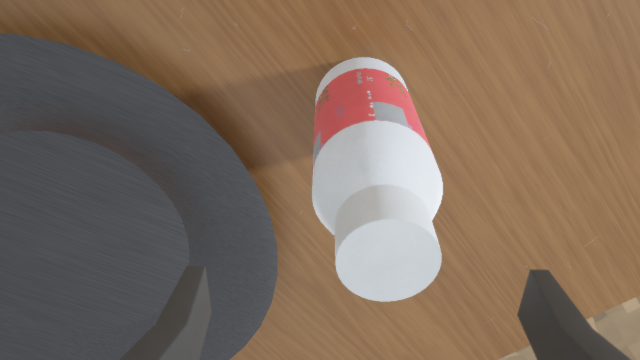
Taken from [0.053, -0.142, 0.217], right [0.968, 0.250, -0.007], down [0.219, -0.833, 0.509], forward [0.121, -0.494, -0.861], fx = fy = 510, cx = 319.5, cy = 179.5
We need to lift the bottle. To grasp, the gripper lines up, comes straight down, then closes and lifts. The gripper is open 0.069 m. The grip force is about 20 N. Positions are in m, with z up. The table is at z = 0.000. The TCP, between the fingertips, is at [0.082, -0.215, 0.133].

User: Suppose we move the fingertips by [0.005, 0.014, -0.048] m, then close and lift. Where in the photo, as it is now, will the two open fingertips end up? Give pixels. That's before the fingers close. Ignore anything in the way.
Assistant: [265, 144] and [504, 146]

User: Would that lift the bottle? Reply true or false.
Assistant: false

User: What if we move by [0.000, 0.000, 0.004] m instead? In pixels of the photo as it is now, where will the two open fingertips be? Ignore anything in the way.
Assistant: [204, 304] and [530, 308]

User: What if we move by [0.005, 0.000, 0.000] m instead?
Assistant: [232, 294] and [545, 297]

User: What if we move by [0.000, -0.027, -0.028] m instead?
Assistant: [213, 292] and [449, 294]

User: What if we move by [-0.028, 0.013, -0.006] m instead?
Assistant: [92, 197] and [419, 200]

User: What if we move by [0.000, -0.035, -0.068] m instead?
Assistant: [231, 230] and [418, 231]
